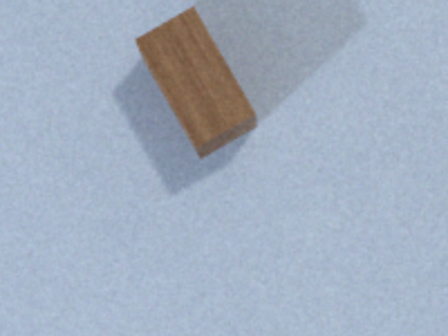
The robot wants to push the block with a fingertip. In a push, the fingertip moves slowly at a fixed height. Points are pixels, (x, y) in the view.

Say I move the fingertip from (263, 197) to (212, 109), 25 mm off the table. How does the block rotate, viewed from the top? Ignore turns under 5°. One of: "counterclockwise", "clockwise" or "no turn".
no turn
